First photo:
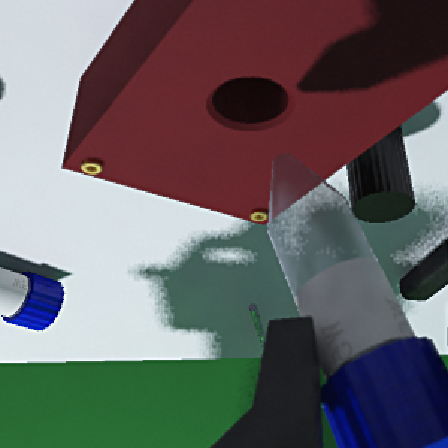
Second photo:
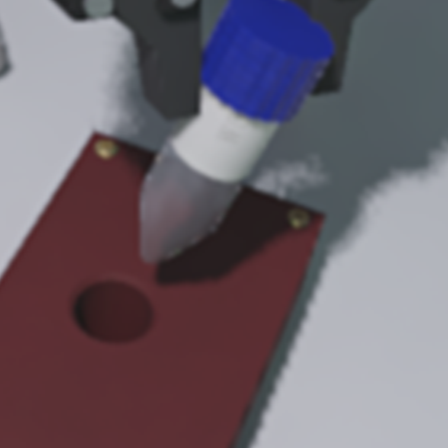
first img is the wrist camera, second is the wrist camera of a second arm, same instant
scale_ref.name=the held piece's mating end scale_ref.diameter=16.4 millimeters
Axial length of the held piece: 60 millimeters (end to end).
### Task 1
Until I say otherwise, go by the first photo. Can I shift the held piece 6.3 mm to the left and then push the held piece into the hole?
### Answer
Not yet. Swing the held piece's rear end 17.7° to the left and 3.0° further from the camera, pivoting on its tip. Then make that move, and push it straight in.
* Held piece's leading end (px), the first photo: [282, 159]
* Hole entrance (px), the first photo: [250, 105]
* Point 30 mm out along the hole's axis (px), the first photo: [251, 228]
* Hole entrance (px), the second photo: [114, 307]
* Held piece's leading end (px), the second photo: [150, 257]
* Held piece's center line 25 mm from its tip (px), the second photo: [201, 167]
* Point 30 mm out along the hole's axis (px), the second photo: [128, 210]
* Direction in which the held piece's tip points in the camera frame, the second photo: [-0.32, 0.63, 0.71]
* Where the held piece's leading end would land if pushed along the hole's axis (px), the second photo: [142, 302]
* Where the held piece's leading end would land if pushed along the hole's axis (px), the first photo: [279, 103]
